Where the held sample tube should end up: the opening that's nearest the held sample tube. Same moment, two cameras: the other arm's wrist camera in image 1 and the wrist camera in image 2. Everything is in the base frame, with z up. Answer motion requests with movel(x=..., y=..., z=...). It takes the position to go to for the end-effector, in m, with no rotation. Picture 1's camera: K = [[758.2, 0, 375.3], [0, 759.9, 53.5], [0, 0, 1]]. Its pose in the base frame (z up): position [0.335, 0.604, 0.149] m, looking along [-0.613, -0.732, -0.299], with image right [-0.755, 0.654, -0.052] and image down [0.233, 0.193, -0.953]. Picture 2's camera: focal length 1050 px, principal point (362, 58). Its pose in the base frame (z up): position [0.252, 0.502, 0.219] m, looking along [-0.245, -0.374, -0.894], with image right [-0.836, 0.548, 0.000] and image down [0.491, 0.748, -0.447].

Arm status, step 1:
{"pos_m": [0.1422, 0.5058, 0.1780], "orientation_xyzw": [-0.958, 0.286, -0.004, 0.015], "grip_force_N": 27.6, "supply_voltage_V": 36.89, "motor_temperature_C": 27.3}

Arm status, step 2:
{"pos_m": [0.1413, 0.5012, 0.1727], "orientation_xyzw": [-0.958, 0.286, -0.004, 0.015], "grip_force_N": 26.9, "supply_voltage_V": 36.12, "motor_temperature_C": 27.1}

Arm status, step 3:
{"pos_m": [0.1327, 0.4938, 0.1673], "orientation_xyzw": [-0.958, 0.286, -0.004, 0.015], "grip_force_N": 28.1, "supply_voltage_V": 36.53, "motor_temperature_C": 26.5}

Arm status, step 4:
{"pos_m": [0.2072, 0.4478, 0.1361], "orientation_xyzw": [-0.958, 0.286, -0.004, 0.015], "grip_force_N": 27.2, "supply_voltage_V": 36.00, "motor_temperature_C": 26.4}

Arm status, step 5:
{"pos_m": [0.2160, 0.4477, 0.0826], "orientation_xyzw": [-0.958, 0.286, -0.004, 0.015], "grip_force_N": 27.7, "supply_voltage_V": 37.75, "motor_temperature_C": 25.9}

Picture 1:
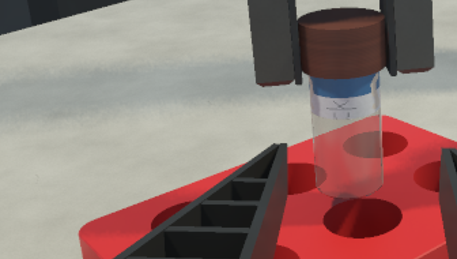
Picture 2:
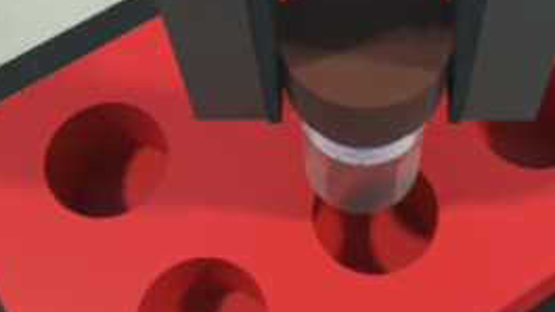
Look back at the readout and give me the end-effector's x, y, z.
[0.2160, 0.4477, 0.0826]

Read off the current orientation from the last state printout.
[-0.958, 0.286, -0.004, 0.015]

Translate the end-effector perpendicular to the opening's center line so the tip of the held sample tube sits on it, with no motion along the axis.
movel(x=0.2177, y=0.4548, z=0.0826)
